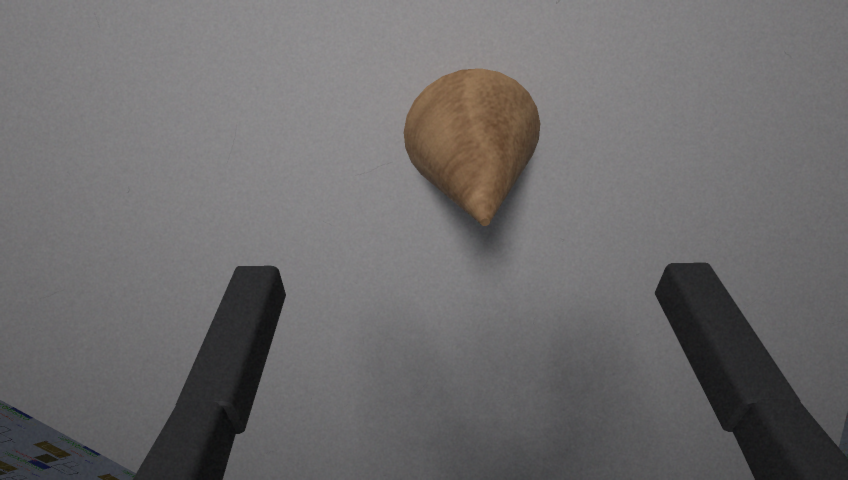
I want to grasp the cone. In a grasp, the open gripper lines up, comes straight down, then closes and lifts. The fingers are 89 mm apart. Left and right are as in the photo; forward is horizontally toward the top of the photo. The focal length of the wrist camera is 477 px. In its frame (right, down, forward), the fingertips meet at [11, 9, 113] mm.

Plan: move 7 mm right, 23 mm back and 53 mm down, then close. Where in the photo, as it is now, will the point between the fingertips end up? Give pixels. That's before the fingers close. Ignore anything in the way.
[476, 219]

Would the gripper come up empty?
No

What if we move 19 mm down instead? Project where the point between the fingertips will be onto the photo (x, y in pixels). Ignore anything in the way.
[465, 228]

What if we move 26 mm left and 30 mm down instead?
[371, 205]

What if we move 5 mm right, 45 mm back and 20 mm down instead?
[473, 333]

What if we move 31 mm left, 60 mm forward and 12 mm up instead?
[277, 25]

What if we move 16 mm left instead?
[401, 279]

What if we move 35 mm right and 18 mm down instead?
[596, 231]

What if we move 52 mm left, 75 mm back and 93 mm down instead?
[340, 253]
